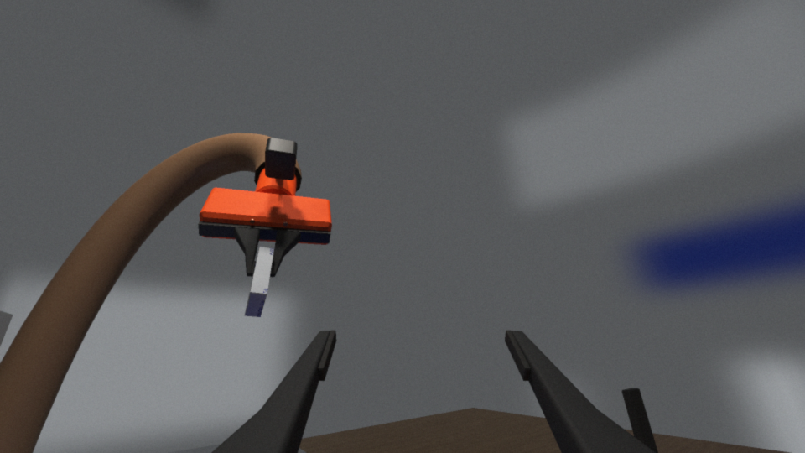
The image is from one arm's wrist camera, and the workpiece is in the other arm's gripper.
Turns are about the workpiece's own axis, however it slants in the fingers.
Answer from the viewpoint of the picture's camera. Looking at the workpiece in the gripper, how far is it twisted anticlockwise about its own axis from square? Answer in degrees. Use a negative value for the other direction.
-9

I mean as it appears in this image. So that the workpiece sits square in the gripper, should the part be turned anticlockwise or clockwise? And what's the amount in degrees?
9 deg anticlockwise

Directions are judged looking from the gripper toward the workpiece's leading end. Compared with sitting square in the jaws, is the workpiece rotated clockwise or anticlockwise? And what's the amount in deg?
9 deg anticlockwise
